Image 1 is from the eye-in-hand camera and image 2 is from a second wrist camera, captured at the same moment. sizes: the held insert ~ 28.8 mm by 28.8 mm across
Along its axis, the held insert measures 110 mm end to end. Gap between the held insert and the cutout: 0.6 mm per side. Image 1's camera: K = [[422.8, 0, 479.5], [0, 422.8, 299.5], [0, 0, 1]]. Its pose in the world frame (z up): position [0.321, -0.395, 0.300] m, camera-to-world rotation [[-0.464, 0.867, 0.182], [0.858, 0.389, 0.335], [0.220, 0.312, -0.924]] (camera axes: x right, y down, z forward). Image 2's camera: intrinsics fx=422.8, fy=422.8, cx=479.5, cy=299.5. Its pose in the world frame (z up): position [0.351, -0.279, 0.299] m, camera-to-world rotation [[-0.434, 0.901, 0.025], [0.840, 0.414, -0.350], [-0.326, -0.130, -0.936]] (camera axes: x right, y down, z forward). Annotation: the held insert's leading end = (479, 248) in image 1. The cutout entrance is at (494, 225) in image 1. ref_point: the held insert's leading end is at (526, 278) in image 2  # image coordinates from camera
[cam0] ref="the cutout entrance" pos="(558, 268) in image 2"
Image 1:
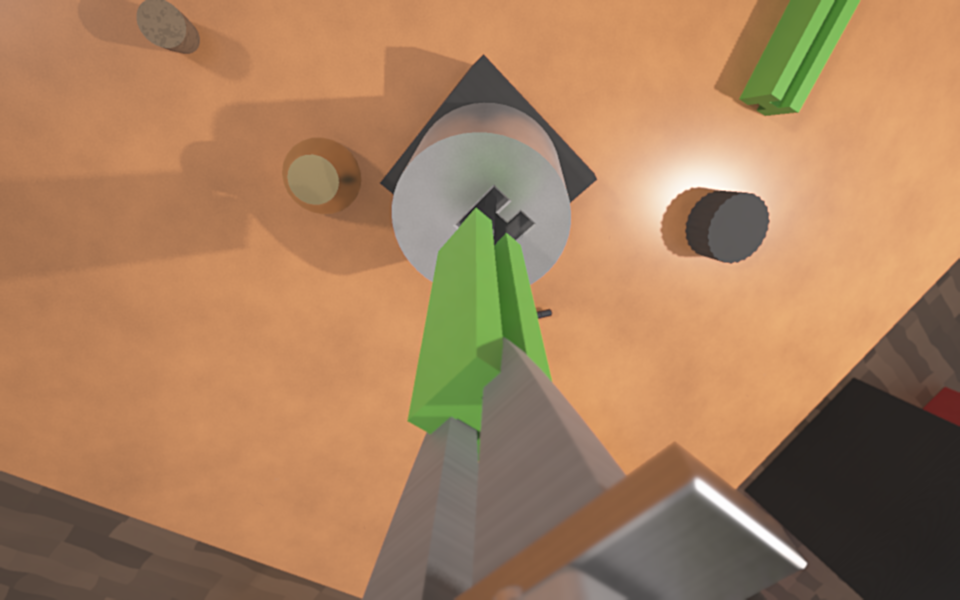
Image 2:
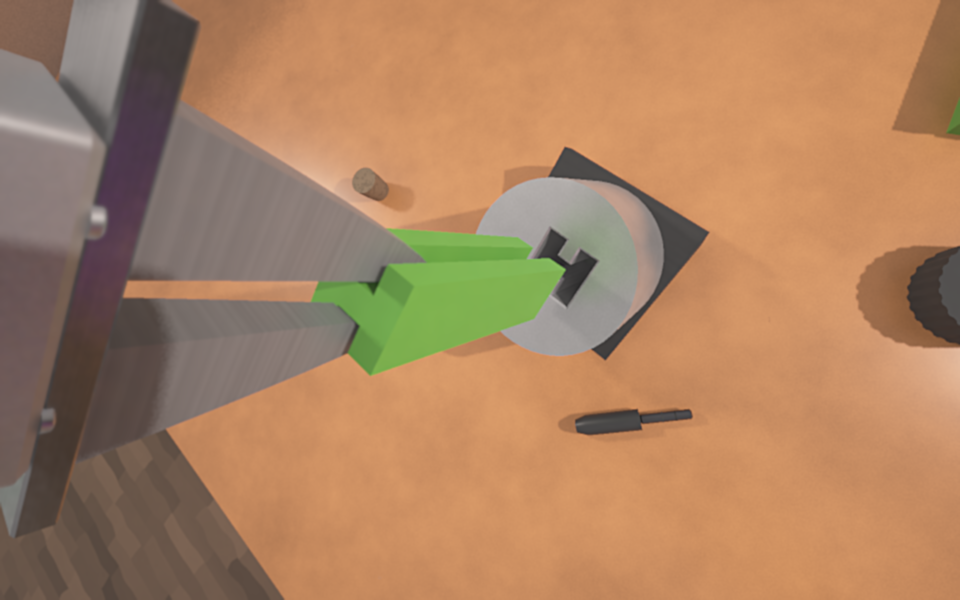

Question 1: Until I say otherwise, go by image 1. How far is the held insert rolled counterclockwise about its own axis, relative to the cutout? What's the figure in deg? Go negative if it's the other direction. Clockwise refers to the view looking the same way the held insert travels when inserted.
2
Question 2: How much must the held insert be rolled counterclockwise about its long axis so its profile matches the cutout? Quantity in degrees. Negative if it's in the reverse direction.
-2
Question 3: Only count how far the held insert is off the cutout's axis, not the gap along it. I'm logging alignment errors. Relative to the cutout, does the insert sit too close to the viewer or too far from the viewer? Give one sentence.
It sits too far from the viewer.
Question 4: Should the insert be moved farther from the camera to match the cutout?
No
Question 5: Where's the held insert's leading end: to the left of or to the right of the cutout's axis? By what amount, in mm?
6.6 mm left
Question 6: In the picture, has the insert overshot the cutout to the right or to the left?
It has overshot to the left.
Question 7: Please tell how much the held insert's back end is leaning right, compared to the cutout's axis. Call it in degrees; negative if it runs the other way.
4
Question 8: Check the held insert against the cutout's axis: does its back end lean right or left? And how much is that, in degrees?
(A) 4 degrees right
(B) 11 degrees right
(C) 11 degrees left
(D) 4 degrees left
A
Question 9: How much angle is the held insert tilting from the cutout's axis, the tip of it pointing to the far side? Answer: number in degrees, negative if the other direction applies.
6
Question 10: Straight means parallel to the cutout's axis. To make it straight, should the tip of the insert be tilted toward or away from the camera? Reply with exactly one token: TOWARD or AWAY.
TOWARD
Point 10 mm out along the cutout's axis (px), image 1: (494, 233)
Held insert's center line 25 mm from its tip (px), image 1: (479, 271)
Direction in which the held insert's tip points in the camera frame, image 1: [-0.01, -0.51, 0.86]
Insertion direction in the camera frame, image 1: [0.06, -0.59, 0.80]
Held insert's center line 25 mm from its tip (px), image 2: (502, 281)
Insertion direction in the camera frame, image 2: [0.55, -0.20, 0.81]
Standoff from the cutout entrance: 24.2 mm
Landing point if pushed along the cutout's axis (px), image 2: (546, 270)
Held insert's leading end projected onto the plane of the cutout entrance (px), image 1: (482, 225)
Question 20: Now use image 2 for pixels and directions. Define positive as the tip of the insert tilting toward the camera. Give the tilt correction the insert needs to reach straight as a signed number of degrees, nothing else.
5
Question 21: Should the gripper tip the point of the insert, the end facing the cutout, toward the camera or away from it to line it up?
Toward the camera
